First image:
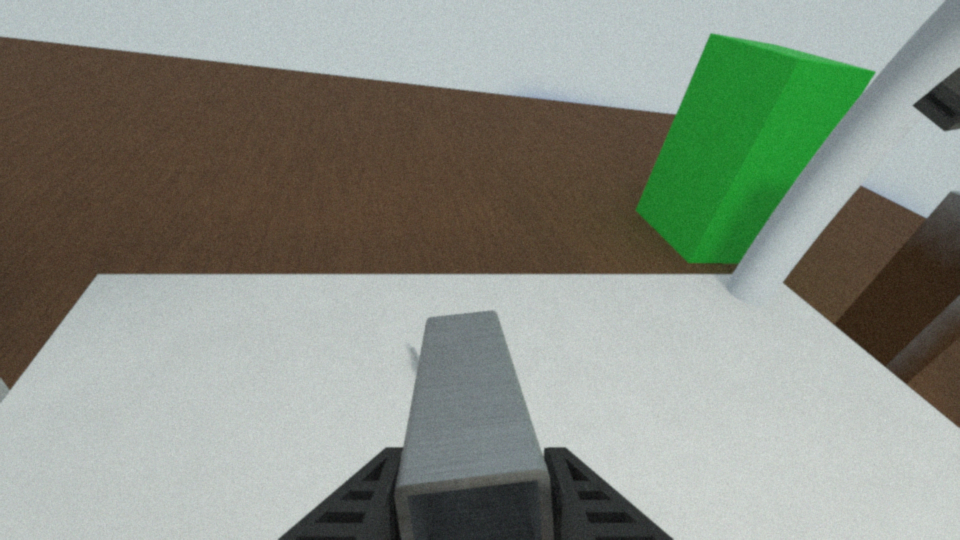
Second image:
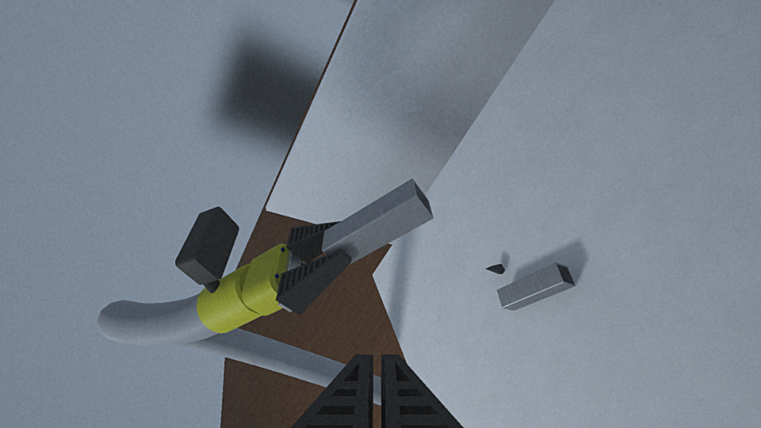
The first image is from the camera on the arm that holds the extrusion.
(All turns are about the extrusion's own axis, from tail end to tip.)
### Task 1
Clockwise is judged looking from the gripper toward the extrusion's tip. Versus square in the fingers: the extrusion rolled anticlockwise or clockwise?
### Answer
anticlockwise
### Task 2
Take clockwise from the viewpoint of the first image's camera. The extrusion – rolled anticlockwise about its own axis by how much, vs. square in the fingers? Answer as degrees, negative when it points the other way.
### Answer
+6
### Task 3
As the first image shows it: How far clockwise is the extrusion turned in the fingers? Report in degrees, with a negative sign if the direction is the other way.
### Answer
-6
